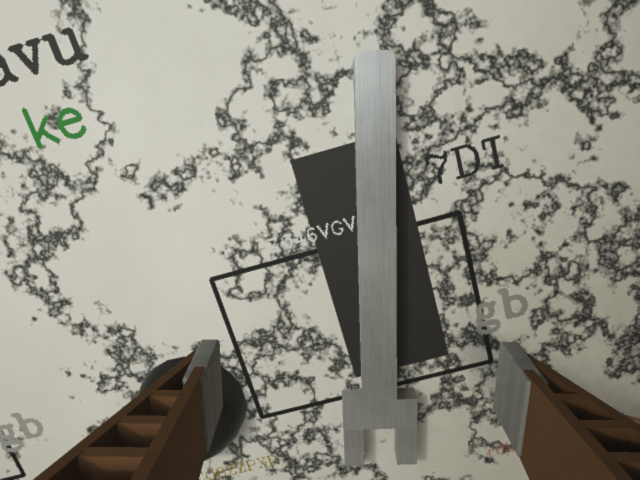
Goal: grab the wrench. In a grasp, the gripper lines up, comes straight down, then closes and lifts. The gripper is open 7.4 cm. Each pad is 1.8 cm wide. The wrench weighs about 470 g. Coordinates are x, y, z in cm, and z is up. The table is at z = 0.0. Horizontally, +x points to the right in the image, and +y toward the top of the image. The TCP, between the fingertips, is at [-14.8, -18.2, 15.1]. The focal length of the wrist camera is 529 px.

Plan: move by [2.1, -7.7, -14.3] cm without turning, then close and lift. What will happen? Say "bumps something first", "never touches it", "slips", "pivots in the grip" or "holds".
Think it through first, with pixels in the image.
Open fingertips: [311, 359] and [440, 360]
Their height above the table: 0.7 cm
Way in: clear.
The fingers overlap it by 0.4 cm from their tips.
Width at the pads: 2.0 cm
Once gripped, the pads press on it head-on.
Weight: about 470 g
Center of mass: [377, 297], 3.8 cm horizontally from the middle of where it's gripped
The pads can hold that.
Answer: holds

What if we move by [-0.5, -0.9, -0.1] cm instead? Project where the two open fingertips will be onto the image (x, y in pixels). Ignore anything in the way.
[206, 398] and [473, 401]

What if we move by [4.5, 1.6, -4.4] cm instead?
[376, 263] and [594, 265]

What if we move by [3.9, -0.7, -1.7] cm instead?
[360, 365] and [605, 367]

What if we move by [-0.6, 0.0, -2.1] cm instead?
[213, 337] and [454, 339]

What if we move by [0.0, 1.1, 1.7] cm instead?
[205, 369] and [523, 372]

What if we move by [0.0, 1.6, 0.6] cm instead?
[213, 332] and [510, 334]
